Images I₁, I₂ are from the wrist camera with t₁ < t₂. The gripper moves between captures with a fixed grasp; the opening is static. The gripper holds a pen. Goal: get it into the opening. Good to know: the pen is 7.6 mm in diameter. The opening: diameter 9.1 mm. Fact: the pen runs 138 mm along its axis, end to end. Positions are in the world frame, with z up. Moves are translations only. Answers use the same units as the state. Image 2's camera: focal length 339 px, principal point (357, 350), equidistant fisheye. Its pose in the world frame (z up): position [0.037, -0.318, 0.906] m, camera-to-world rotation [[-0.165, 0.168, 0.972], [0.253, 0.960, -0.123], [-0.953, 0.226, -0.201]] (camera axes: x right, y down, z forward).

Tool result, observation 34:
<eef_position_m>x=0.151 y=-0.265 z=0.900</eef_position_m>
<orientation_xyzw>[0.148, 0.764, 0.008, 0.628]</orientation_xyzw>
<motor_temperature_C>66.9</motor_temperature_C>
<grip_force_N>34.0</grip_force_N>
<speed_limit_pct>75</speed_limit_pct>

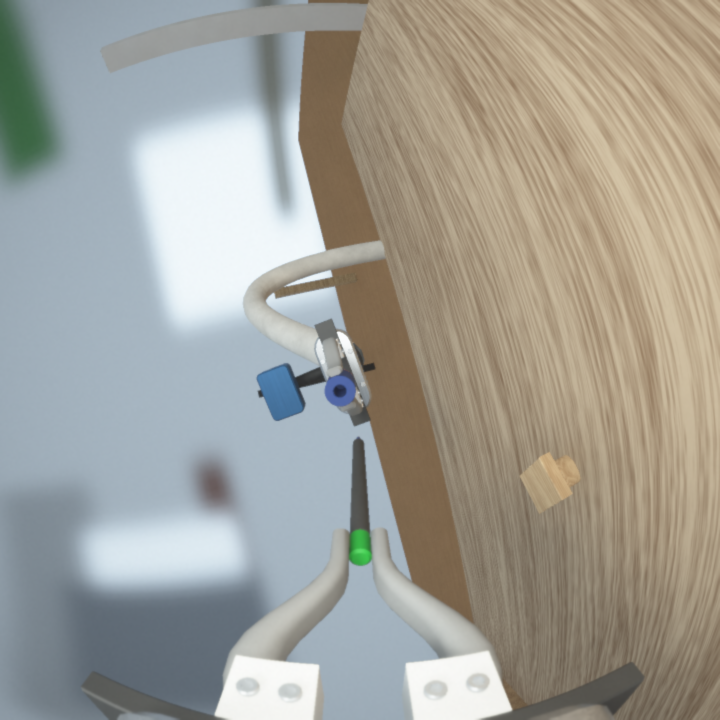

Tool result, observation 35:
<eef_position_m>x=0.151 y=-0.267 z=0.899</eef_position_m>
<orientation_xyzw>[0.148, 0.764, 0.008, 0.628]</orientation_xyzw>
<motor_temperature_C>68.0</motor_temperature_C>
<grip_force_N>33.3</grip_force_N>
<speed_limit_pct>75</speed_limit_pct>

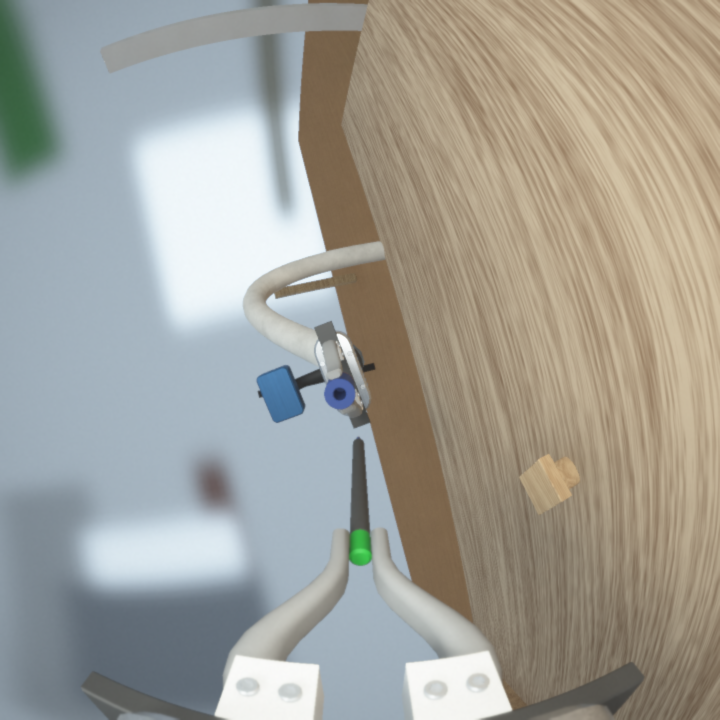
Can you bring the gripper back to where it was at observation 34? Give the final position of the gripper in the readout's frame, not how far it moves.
x=0.151 y=-0.265 z=0.900
